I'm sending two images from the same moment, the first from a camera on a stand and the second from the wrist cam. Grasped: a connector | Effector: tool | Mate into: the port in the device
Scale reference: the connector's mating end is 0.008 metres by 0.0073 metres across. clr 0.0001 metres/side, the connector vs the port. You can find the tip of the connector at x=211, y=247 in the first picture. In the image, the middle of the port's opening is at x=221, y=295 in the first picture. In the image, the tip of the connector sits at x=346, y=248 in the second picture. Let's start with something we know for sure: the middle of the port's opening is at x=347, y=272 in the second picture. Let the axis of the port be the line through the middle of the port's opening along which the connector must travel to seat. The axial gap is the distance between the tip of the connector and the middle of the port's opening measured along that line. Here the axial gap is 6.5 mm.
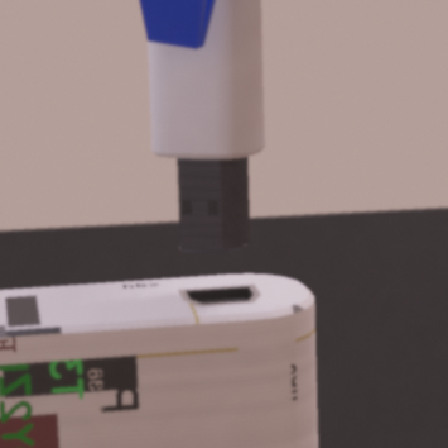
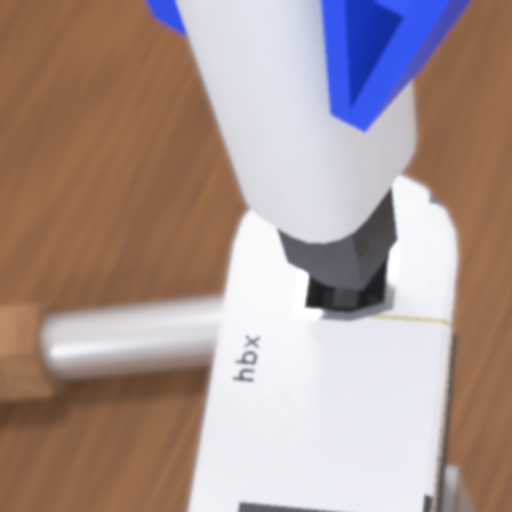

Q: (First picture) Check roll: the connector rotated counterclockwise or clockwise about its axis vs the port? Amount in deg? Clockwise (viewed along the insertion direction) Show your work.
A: Across its tip, its midline runs from x=181, y=246 to x=241, y=248
Matched to the port, that would run from x=179, y=249 to x=242, y=246
So it's rolled about 28° clockwise
Answer: 28 degrees clockwise
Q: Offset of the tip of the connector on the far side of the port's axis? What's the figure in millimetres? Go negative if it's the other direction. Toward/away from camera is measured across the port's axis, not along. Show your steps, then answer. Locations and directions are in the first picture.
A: The first picture: tip at x=211, y=247, port at x=221, y=295
The second picture: tip at x=346, y=248, port at x=347, y=272
Let g be the gap along the axis, d the offset away from the first picture's camera, and s the offset to the right in the first picture
s ≈ -1.0 mm
In the first picture it looks 6.1 mm out along the axis: 0.97 g + 0.25 d = 6.1
In the second picture it looks 0.1 mm across the axis (right is positive): -0.94 d + 0.35 s = 0.1
Solving: g = 6.4 mm, d = -0.5 mm
Answer: -0.5
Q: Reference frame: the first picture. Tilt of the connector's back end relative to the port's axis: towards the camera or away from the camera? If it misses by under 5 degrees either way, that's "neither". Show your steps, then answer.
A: If it were straight, the connector would be seen about 77° from end-on
It's seen about 79° from end-on
Its back end leans 79 - 77 = 2° away from the camera, so its tip points towards the camera
Answer: neither
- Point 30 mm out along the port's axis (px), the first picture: x=212, y=60
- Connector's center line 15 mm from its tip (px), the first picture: x=207, y=129
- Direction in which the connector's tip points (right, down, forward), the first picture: [0.03, 0.98, 0.20]
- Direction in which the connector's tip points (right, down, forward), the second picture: [0.16, 0.31, 0.94]
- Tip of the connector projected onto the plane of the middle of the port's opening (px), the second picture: x=350, y=283
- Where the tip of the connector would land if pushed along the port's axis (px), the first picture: x=213, y=297
